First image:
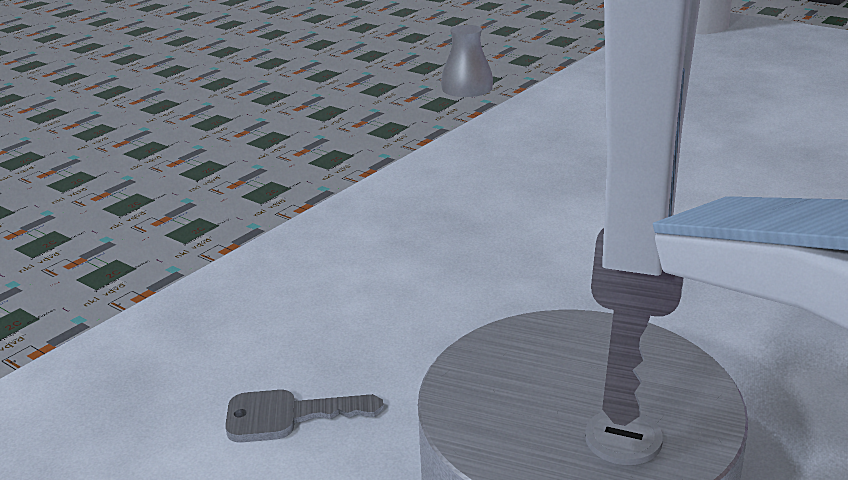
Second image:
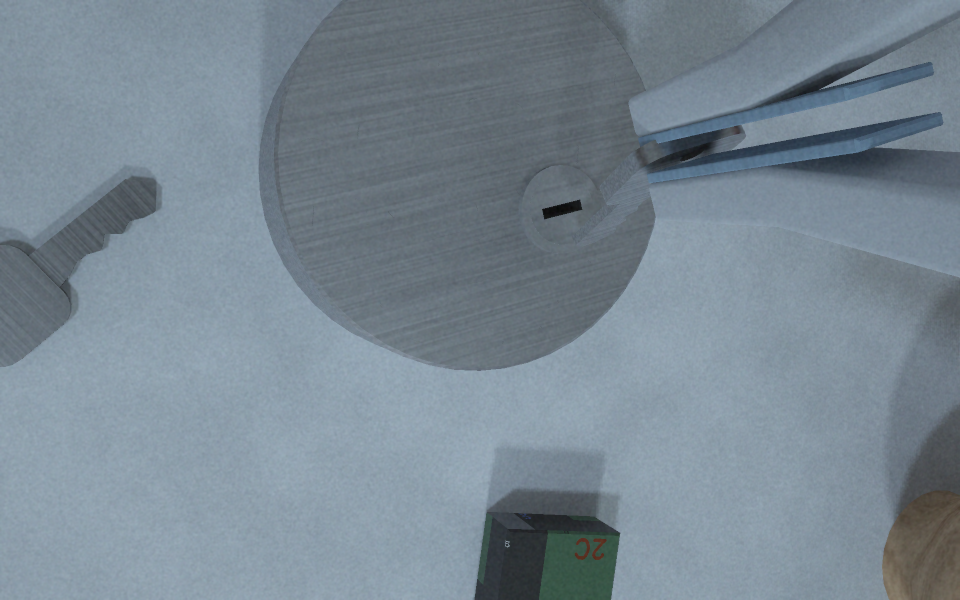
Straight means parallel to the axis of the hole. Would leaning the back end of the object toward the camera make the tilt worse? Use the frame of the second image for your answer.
Yes
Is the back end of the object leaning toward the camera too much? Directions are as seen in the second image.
Yes
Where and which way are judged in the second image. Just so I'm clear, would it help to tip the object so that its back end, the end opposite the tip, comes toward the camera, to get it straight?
No
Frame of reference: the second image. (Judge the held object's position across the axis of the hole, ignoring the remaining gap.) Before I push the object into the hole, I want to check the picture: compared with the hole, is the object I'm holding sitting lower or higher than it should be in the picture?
lower
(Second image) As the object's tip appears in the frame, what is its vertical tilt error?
Tip tilted down
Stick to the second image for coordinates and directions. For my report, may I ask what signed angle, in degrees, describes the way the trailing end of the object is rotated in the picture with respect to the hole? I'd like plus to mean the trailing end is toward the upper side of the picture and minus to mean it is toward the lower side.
+18.7°
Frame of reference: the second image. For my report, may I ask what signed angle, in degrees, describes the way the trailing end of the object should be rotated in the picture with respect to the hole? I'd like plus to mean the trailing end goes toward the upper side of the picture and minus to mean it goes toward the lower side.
-18.7°
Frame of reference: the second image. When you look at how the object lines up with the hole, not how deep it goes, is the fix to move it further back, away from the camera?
No
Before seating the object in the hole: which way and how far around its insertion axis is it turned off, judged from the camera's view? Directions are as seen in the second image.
counterclockwise 2.6°
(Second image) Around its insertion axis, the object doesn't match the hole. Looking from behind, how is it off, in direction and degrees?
Counter-clockwise by 2.6°
